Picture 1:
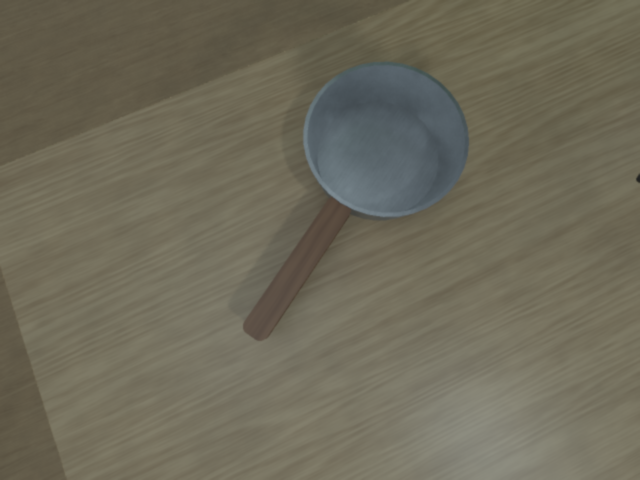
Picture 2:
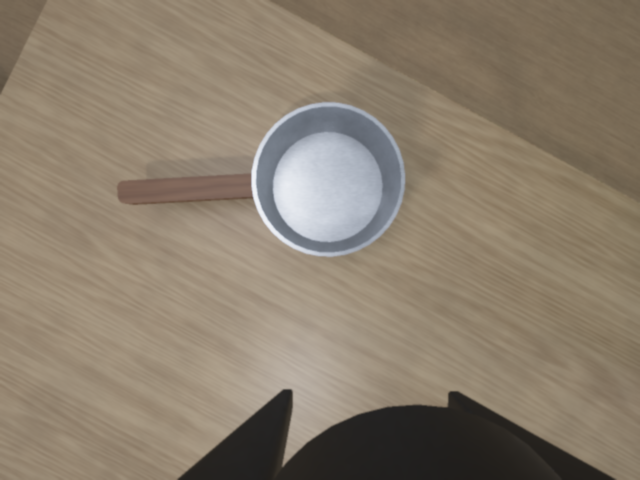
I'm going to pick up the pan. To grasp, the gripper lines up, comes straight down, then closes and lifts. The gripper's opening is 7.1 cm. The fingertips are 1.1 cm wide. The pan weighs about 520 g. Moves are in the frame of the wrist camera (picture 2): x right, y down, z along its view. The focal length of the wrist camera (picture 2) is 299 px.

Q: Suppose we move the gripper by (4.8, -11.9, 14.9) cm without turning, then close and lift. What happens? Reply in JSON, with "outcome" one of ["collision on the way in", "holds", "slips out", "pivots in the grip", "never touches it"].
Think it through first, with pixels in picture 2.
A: Open fingertips: (357, 193) and (431, 193)
Their height above the table: 4.1 cm
Way in: clear.
The fingers overlap it by 1.0 cm from their tips.
Width at the pads: 0.5 cm
Once gripped, the pads press on it about 10° from head-on.
Weight: about 520 g
Center of mass: (318, 185), 7.8 cm horizontally from the middle of where it's gripped
That's more twist than the pads can resist.
Answer: {"outcome": "pivots in the grip"}

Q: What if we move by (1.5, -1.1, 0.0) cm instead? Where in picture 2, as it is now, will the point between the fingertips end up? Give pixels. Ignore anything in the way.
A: (403, 377)

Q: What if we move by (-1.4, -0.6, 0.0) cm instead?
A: (339, 387)

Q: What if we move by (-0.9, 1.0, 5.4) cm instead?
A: (341, 371)

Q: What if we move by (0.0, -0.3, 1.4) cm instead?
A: (365, 379)
